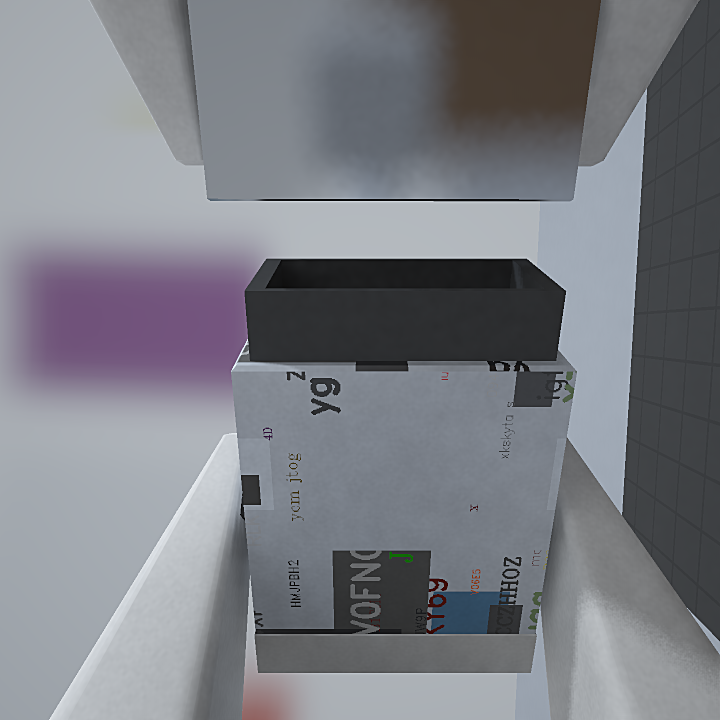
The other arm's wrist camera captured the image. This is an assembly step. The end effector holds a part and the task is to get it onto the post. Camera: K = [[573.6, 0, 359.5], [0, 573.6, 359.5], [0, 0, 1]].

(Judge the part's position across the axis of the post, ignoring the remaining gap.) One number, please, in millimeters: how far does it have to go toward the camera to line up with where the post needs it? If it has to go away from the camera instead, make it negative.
+5.2 mm
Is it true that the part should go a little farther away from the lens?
No
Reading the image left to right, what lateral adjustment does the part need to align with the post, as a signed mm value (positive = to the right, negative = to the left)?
+2.2 mm
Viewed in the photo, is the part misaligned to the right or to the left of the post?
Left
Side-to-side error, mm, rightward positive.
-2.2 mm
